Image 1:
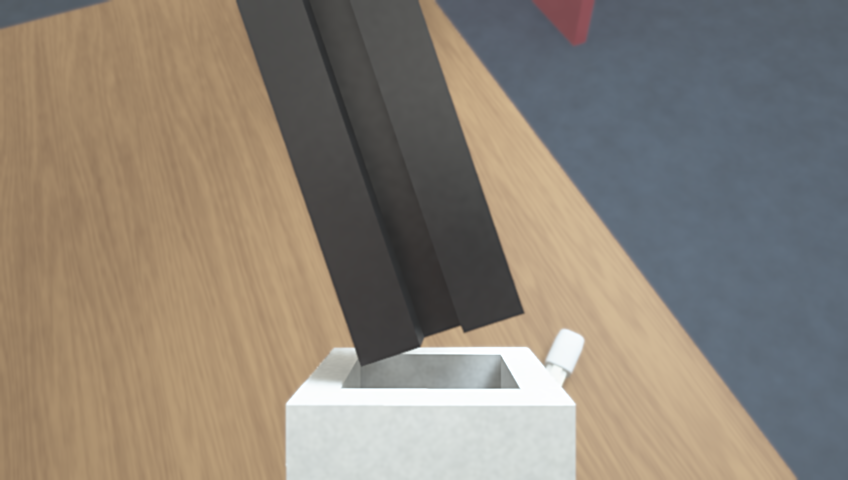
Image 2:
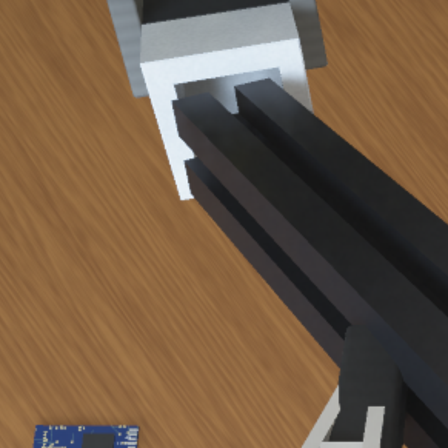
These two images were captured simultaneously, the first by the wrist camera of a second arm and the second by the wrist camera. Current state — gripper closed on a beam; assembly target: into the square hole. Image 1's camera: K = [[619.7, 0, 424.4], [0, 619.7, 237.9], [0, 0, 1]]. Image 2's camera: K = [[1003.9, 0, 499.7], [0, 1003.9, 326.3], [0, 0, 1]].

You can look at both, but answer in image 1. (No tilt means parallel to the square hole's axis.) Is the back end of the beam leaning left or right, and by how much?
Left, 19°
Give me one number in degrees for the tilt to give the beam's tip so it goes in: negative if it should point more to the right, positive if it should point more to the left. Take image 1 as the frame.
+19°
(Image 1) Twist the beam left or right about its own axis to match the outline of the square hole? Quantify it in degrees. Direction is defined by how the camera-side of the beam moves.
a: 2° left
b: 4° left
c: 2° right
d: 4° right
d
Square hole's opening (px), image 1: (430, 369)
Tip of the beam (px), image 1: (445, 325)
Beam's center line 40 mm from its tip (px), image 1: (347, 36)
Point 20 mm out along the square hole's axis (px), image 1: (430, 217)
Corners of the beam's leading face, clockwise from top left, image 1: (385, 334), (513, 292), (525, 313), (360, 366)
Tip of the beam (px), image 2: (229, 136)
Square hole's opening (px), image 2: (238, 122)
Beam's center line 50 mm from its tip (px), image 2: (340, 245)
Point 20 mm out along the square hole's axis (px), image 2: (244, 168)
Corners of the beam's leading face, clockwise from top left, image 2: (171, 100), (269, 77), (282, 168), (190, 193)
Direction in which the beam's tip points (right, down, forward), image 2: [-0.55, -0.49, 0.67]
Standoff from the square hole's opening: 5.8 mm
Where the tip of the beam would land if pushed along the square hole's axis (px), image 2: (228, 123)
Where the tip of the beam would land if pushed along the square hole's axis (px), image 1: (445, 369)
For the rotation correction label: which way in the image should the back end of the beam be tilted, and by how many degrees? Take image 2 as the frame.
Left, 19°
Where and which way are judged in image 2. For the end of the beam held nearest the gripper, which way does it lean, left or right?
right
